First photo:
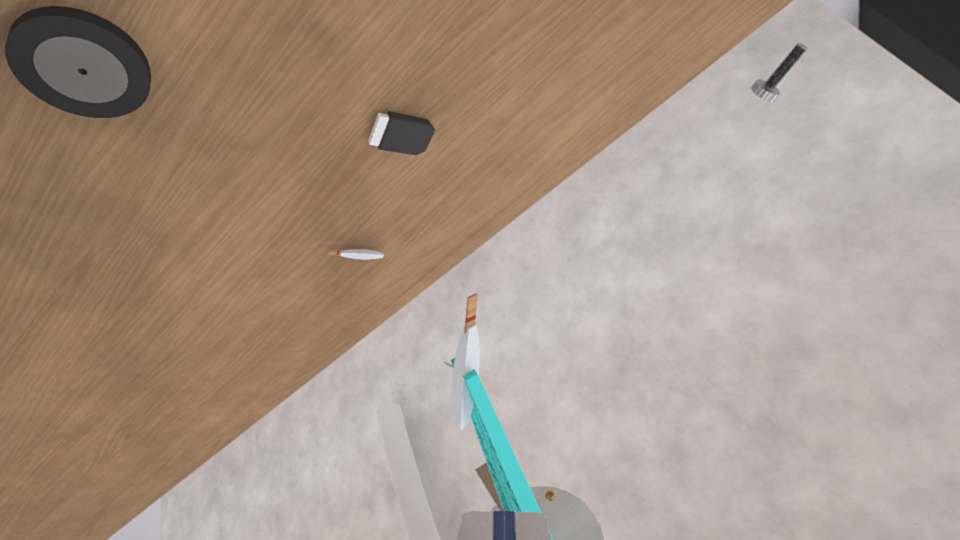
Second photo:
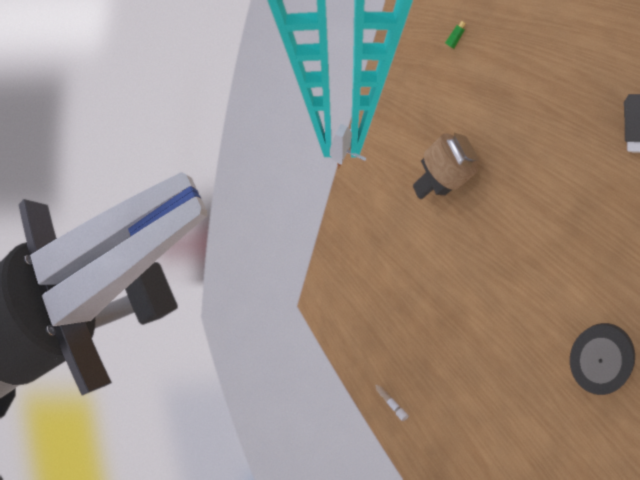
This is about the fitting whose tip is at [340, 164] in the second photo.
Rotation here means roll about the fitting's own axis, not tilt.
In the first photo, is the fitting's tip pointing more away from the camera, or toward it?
Toward
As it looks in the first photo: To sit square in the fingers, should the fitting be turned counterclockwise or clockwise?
Clockwise
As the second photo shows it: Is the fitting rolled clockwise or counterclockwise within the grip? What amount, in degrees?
Clockwise, 26°
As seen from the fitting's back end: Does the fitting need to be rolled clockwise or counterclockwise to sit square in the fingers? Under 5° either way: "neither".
Counterclockwise
